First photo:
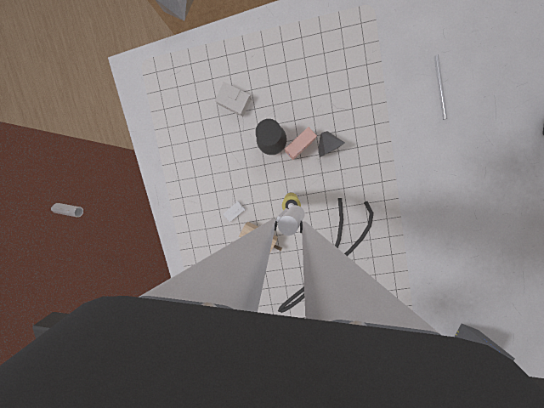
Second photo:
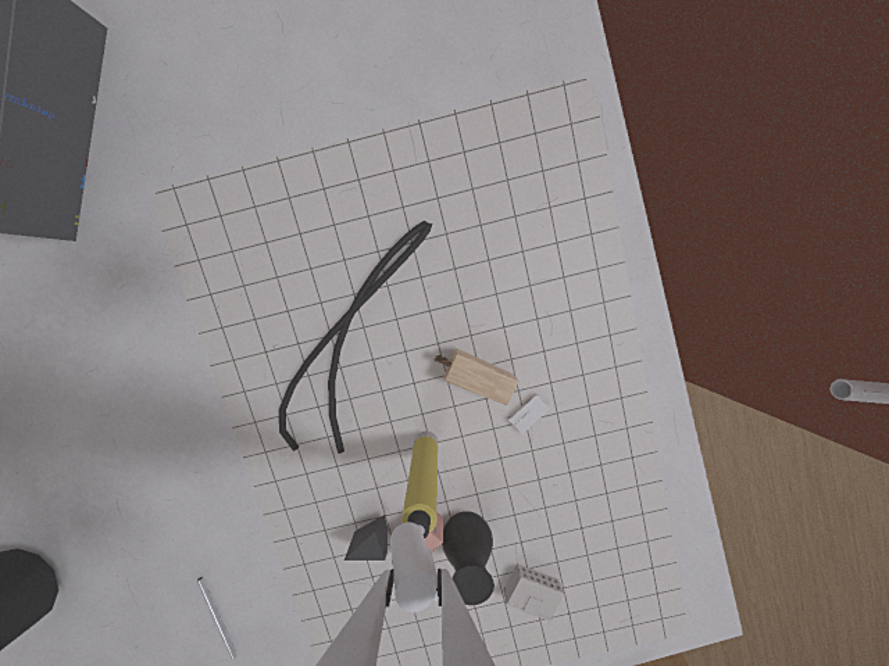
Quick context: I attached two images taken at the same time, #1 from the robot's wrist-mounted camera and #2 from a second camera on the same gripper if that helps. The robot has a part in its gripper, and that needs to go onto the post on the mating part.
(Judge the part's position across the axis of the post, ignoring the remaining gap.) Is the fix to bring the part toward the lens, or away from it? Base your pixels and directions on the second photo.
Away from the lens, 4.5 mm.

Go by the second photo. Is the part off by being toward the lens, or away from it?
Toward the lens, 4.5 mm.

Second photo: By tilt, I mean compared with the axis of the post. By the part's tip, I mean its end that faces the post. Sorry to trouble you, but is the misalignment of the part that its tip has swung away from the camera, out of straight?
Yes
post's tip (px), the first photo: (291, 207)
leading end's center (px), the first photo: (296, 213)
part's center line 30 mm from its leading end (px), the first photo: (289, 223)
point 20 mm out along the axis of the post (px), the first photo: (291, 209)
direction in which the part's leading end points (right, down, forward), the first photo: [0.28, -0.21, 0.93]
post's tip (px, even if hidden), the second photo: (417, 537)
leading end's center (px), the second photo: (406, 538)
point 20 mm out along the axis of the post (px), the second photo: (414, 569)
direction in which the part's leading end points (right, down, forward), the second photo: [-0.20, -0.01, 0.98]
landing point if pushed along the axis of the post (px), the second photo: (408, 528)
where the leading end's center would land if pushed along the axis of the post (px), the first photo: (296, 212)
